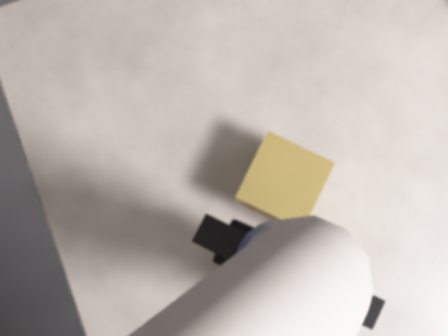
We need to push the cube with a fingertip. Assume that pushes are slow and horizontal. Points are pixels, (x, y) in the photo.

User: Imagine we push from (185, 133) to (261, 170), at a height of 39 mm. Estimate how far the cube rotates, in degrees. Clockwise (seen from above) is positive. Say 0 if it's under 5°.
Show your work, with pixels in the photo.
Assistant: In the photo, it goes mostly right.
The center of mass is at (283, 183).
The push's line passes through the center of mass.
Pushing right, through the center of mass, slides it with almost no turn.
Answer: 0
